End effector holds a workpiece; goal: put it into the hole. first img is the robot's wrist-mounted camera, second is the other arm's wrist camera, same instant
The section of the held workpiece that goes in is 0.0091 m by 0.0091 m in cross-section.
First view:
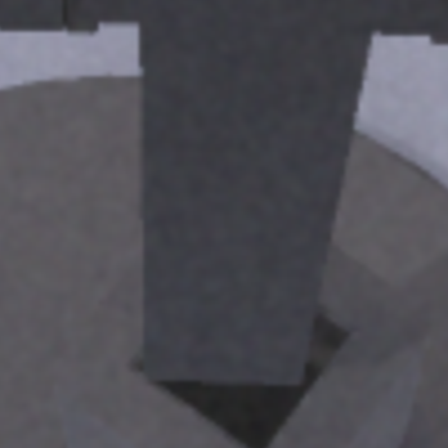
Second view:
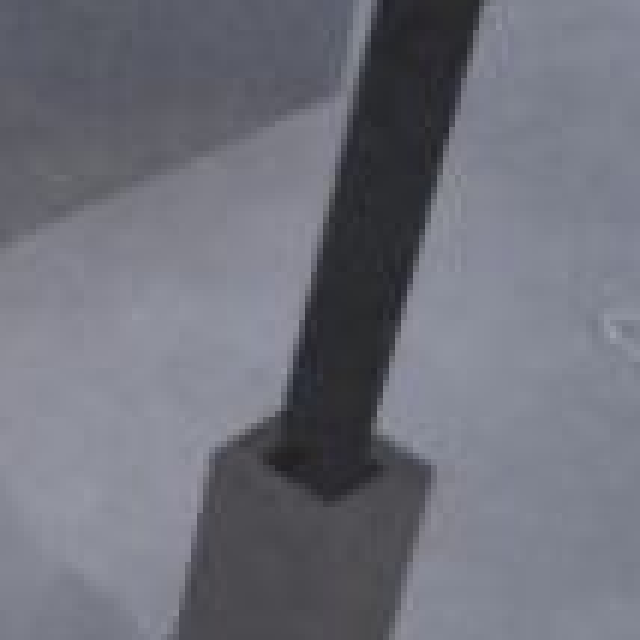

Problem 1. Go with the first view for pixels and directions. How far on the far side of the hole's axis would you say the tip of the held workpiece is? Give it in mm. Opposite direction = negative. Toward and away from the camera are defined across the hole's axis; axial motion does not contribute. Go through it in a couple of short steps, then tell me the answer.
The first view: tip at (225, 309), hole at (243, 348)
The second view: tip at (324, 423), hole at (323, 462)
Let g be the gap along the axis, d the offset away from the first view's camera, and s the offset to the right in the first view
s ≈ -1.1 mm
In the first view it looks 2.3 mm out along the axis: 0.27 g + 0.96 d + 0.01 s = 2.3
In the second view it looks 3.8 mm out along the axis: 0.8 g - 0.04 d + 0.6 s = 3.8
Solving: g = 5.6 mm, d = 0.8 mm
Final answer: 0.8

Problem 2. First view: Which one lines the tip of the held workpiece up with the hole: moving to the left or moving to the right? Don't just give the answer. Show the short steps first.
Tip at (225, 309), hole at (243, 348)
Gap along the axis ≈ 5.7 mm
Pushed straight in, it lands at (225, 335)
Its miss has a component of 18.2 px to the left
Scale that way ≈ 16.46 px/mm
Offset = 18.2 / 16.46 = 1.1 mm
Final answer: right

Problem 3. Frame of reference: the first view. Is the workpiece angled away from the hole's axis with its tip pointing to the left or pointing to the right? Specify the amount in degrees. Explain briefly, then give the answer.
Tip at (225, 309)
30 mm back along its center line: (240, 141)
If it were straight, that would be at (225, 133)
The difference has a component of 14.6 px to the right
At about 20.61 px/mm, that's 14.6 / 20.61 = 0.7 mm
Its tail end leans asin(0.7 / 30) = 1° that way, so its tip points to the left
Final answer: 1 degree left

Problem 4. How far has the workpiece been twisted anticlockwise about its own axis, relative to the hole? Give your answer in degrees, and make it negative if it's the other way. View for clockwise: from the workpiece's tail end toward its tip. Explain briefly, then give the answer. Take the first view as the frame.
Across its tip, its midline runs from (156, 306) to (294, 311)
Matched to the hole, that would run from (169, 269) to (281, 348)
So it's rolled about 34° anticlockwise
Final answer: 34
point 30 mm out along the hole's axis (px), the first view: (247, 187)
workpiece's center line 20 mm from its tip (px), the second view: (365, 256)
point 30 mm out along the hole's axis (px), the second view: (380, 216)
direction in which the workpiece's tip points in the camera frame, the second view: [-0.10, 0.74, 0.67]
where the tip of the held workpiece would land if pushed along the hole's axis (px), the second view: (314, 467)

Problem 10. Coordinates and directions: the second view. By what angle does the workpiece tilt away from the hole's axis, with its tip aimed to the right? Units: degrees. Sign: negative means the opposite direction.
-1

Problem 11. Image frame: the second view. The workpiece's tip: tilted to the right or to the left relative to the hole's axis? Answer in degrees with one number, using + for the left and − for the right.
1
